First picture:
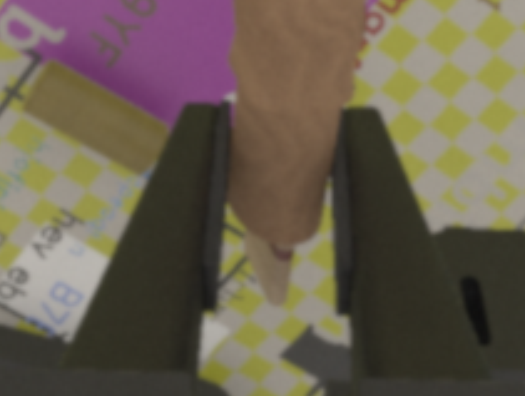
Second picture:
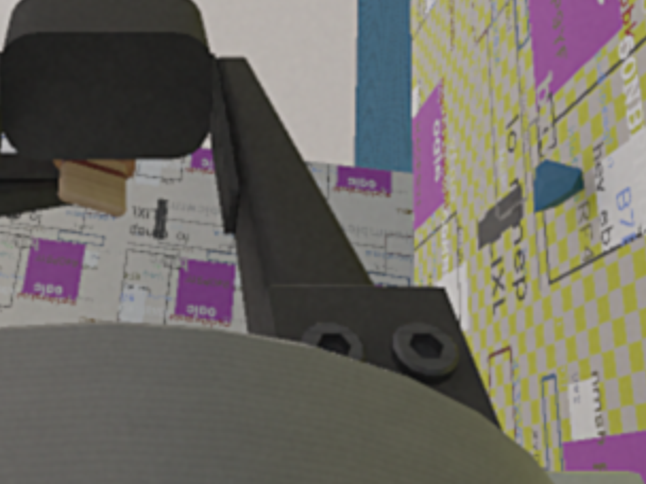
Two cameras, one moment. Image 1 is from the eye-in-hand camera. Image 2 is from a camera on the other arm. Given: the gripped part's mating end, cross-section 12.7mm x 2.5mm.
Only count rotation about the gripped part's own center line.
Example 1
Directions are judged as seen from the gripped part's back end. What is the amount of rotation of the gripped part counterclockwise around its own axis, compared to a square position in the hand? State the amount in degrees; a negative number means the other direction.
+20.8
